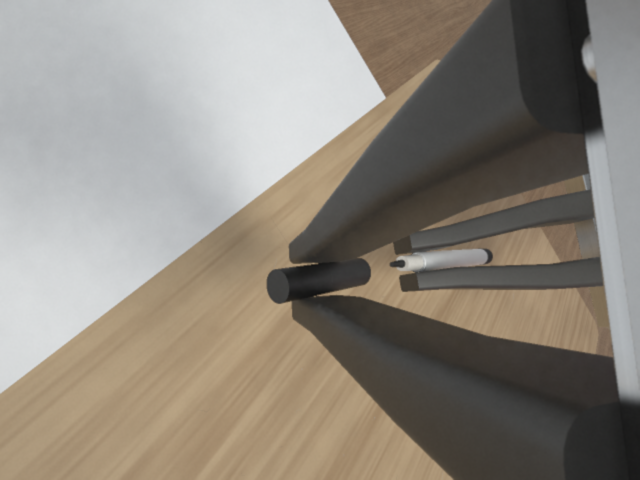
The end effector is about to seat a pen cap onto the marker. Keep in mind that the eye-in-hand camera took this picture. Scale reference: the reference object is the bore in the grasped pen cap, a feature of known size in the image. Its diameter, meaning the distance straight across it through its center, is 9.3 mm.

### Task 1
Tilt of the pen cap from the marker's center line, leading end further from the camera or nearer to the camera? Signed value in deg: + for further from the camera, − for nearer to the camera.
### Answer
-0.9

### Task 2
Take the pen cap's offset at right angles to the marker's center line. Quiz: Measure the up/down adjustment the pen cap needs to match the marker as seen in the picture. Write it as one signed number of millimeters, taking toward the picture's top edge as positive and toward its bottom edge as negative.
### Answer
+1.9 mm

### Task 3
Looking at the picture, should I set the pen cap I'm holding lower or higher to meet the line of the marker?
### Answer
higher

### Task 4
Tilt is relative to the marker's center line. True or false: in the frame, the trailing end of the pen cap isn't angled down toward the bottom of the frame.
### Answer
False

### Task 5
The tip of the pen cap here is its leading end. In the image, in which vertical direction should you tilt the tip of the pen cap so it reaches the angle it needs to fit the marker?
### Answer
Down
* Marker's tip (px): [391, 264]
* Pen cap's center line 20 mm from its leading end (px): [330, 277]
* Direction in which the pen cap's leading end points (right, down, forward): [0.69, -0.05, 0.72]
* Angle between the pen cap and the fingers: 60.5°
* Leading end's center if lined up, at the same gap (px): [357, 267]
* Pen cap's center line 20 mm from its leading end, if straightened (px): [330, 274]
